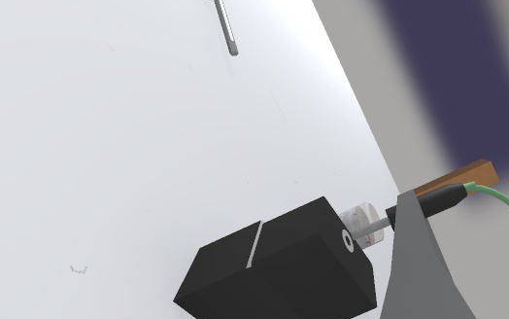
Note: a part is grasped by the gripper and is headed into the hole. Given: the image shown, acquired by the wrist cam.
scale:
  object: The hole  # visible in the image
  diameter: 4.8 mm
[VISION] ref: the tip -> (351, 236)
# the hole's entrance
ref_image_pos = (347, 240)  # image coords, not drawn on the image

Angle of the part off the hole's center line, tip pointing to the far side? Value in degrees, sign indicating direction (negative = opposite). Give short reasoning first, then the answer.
If it were straight, the part would be seen about 73° from end-on
It's seen about 85° from end-on
Its back end leans 85 - 73 = 12° to the far side, so its tip points to the near side
Final answer: -12
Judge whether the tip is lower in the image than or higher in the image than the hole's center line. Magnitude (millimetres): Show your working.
Tip at (351, 236), hole at (347, 240)
Gap along the axis ≈ 1.6 mm
Pushed straight in, it lands at (348, 237)
Its miss has a component of 2.4 px toward the top of the picture
Scale that way ≈ 2.31 px/mm
Offset = 2.4 / 2.31 = 1.0 mm
Final answer: Higher, 1.0 mm
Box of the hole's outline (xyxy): [345, 235, 350, 245]
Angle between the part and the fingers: 101°
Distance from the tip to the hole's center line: 2.4 mm
